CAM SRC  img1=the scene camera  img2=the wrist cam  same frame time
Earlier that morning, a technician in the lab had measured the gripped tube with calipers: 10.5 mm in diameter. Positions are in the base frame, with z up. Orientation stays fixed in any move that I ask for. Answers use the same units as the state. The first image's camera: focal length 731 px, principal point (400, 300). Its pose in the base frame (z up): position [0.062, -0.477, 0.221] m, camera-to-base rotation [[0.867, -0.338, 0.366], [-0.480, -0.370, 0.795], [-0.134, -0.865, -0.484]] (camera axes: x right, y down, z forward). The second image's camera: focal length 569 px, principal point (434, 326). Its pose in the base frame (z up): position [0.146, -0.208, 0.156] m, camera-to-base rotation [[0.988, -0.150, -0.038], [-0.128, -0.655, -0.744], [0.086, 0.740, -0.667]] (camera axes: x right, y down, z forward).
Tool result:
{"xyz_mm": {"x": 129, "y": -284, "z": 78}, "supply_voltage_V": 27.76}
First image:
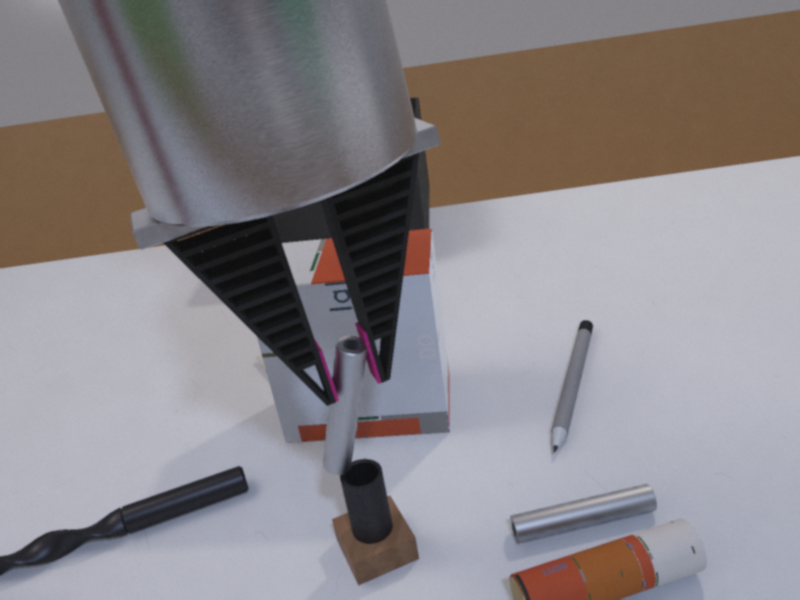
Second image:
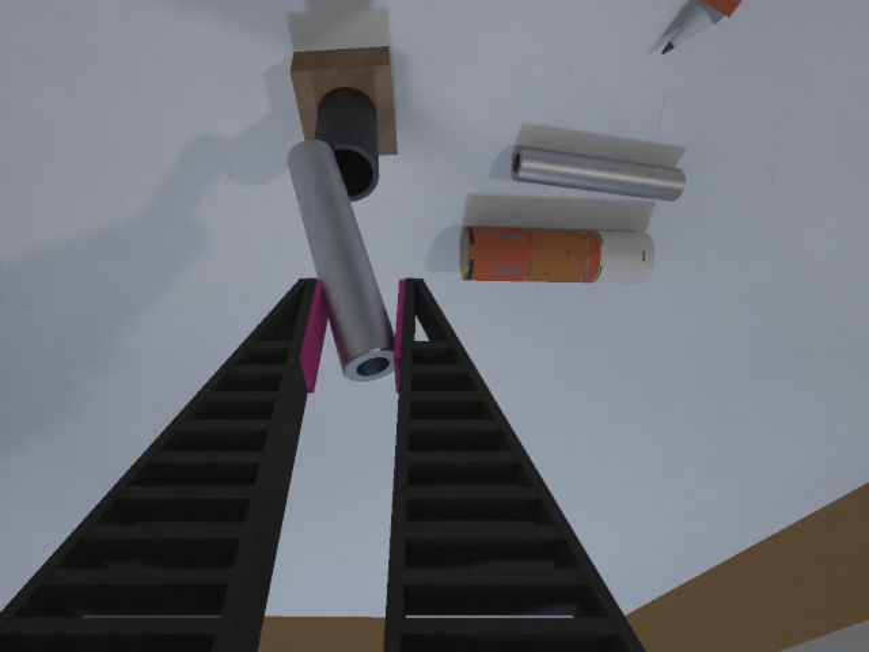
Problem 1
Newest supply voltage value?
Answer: 27.76 V
